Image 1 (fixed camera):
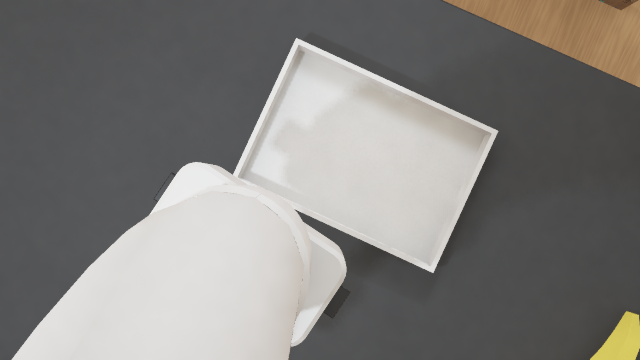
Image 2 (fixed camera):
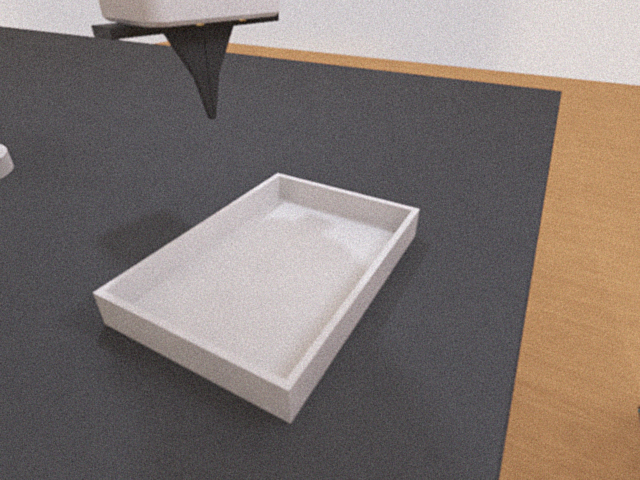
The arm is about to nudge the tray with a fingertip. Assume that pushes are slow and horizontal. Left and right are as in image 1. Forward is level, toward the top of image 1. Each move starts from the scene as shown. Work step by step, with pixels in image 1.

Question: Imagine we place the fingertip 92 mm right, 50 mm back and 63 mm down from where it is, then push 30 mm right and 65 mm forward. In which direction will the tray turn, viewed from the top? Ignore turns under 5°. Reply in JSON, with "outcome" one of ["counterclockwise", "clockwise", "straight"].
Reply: Center of mass: [363, 156]
Path: [381, 291] to [418, 212]
Looking along the push, its line passes 60 mm right of the center of mass.
Pushing on the right turns it counterclockwise.
Answer: {"outcome": "counterclockwise"}

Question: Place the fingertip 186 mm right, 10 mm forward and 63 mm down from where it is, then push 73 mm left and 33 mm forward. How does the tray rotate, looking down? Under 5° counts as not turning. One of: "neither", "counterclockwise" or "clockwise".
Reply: Center of mass: [363, 156]
Path: [496, 218] to [407, 177]
Looking along the push, its line passes 1 mm left of the center of mass.
That leaves almost no lever to turn it.
Answer: neither
